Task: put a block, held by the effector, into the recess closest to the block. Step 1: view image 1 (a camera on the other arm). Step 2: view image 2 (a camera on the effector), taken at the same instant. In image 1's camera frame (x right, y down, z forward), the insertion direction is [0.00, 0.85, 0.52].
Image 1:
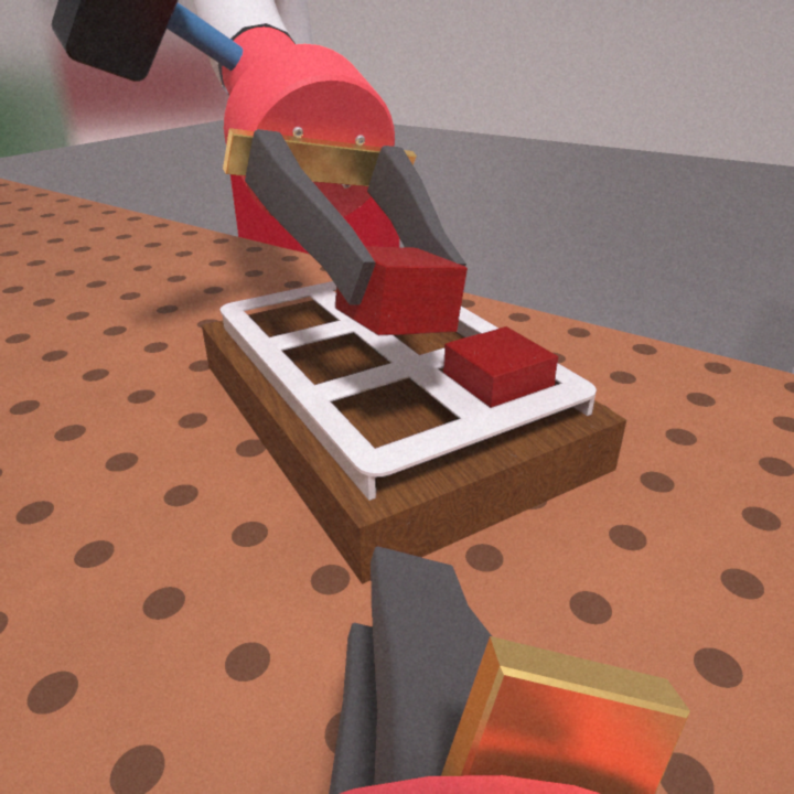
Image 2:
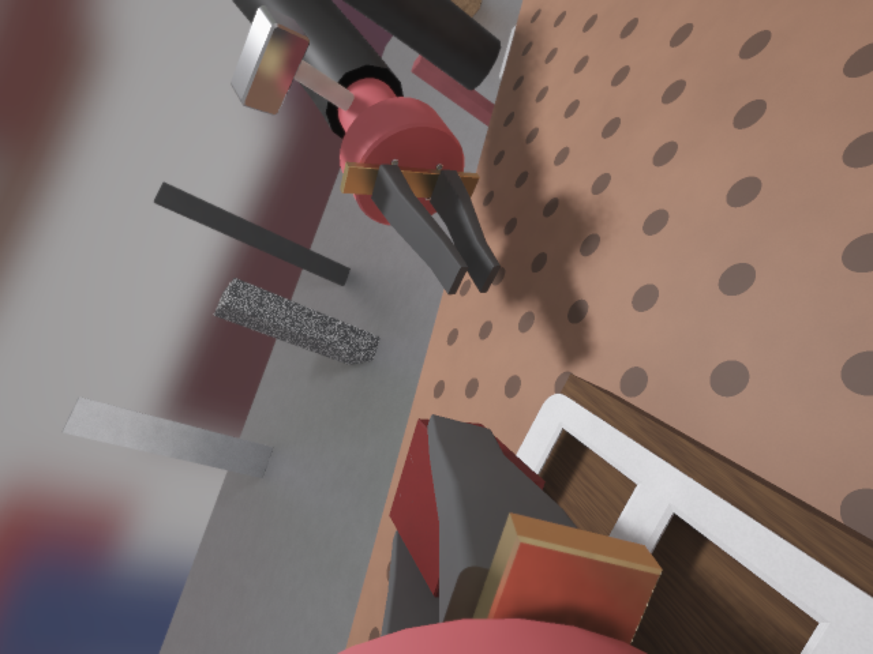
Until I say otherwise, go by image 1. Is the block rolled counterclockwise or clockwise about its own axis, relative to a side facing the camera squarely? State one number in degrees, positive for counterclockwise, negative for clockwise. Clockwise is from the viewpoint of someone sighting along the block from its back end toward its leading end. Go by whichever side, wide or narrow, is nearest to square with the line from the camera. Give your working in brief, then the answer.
Across its leading end, its midline runs from [355, 321] to [430, 319]
Square to the camera, that would run from [351, 314] to [437, 326]
So it's rolled about 33° counterclockwise
=> +33
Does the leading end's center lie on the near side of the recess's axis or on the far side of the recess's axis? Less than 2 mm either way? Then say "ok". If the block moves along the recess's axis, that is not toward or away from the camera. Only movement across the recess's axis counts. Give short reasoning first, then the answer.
Image 1: leading end at [394, 320], recess at [393, 407]
Image 2: leading end at [494, 499], recess at [568, 501]
Let g be the gap along the axis, d the offset away from image 1's camera, and s the offset to the right in image 1
s ≈ 0.5 mm
In image 1 it looks 38.1 mm out along the axis: 0.84 g + 0.54 d = 38.1
In image 2 it looks 24.5 mm out along the axis: 0.69 g - 0.44 d + 0.58 s = 24.5
Solving: g = 40.2 mm, d = 8.0 mm
=> far side
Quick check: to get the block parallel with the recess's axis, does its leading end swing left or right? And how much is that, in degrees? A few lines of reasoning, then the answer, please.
Leading end at [394, 320]
20 mm back along its center line: [400, 275]
If it were straight, that would be at [394, 277]
The difference has a component of 6.1 px right
At about 2.36 px/mm, that's 6.1 / 2.36 = 2.6 mm
Its back end leans asin(2.6 / 20) = 7° that way, so its leading end points left
=> right, 7°
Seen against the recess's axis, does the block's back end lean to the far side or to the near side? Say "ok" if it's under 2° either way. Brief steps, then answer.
Leading end at [394, 320]
20 mm back along its center line: [400, 275]
If it were straight, that would be at [394, 277]
The difference has a component of 2.8 px to the far side
At about 0.86 px/mm, that's 2.8 / 0.86 = 3.3 mm
Its back end leans asin(3.3 / 20) = 9° that way, so its leading end points to the near side
=> far side
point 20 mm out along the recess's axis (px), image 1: [393, 369]
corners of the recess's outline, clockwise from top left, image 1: [328, 398], [409, 374], [462, 416], [374, 447]
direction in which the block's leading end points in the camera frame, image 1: [-0.13, 0.92, 0.37]
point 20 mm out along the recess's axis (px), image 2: [531, 490]
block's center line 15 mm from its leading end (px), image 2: [458, 500]
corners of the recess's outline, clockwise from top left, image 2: [561, 427], [635, 484], [576, 590], [514, 514]
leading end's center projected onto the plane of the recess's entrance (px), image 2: [572, 520]
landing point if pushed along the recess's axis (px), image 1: [394, 398]
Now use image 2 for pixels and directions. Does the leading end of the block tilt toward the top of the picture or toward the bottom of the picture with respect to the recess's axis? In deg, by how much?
up, 12°
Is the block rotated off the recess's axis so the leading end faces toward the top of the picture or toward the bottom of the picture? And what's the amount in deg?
up, 12°
